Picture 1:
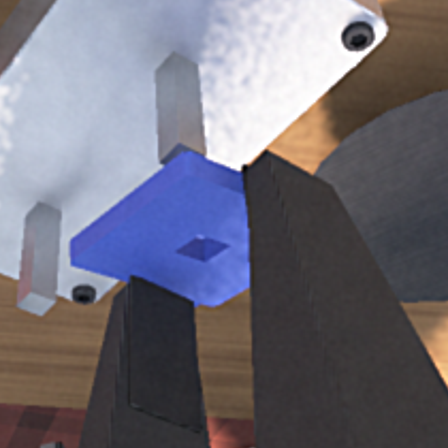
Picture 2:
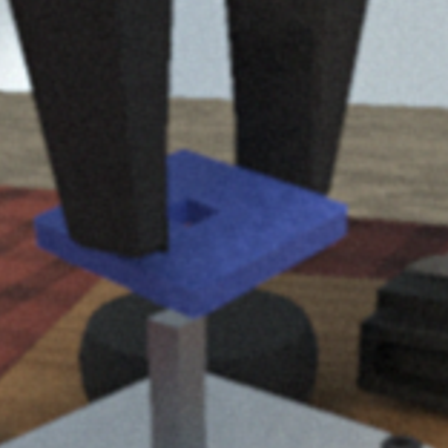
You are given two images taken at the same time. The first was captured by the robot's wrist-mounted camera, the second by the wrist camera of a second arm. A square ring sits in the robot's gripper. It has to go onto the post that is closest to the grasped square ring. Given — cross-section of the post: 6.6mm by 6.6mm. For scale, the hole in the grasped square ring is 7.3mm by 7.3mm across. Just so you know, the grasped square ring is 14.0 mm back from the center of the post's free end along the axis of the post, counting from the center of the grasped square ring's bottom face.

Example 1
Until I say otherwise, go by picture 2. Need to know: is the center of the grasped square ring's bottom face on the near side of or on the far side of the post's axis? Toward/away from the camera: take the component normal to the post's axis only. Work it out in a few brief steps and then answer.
Picture 2: leading end at (188, 240), post at (176, 317)
Picture 1: leading end at (200, 225), post at (182, 159)
Let g be the gap along the axis, d the offset away from picture 2's camera, and s the offset to the right in picture 2
s ≈ 2.2 mm
In picture 2 it looks 12.1 mm out along the axis: 0.93 g + 0.36 d = 12.1
In picture 1 it looks 12.0 mm out along the axis: 0.71 g - 0.7 d - 0.03 s = 12.0
Solving: g = 14.1 mm, d = -2.9 mm
Answer: Near side

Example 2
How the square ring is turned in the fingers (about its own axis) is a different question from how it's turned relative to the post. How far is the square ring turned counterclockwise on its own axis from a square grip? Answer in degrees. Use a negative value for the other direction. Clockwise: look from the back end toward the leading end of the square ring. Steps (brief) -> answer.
Across its leading end, its midline runs from (110, 208) to (276, 276)
Square in the fingers, that would run from (109, 208) to (277, 275)
So it's rolled about 1° clockwise
Answer: -1

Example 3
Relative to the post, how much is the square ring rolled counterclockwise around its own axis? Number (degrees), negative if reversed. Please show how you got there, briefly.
Across its leading end, its midline runs from (110, 208) to (276, 276)
Matched to the post, that would run from (108, 209) to (278, 275)
So it's rolled about 2° clockwise
Answer: -2

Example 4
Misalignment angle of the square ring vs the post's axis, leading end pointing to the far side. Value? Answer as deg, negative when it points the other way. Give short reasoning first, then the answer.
Leading end at (188, 240)
10 mm back along its center line: (188, 182)
If it were straight, that would be at (187, 178)
The difference has a component of 3.0 px to the near side
At about 1.67 px/mm, that's 3.0 / 1.67 = 1.8 mm
Its back end leans asin(1.8 / 10) = 10° that way, so its leading end points to the far side
Answer: 10
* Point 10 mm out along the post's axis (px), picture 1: (185, 198)
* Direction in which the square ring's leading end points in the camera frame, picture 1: [-0.05, -0.82, 0.57]
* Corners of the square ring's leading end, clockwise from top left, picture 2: (31, 245), (182, 173), (349, 234), (195, 322)
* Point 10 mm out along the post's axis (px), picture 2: (174, 259)
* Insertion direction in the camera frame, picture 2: [0.08, 0.92, 0.39]
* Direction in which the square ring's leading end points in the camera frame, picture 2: [0.09, 0.83, 0.55]
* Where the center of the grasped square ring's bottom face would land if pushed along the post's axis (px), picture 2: (189, 323)
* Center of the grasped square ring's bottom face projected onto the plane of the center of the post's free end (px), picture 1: (195, 169)
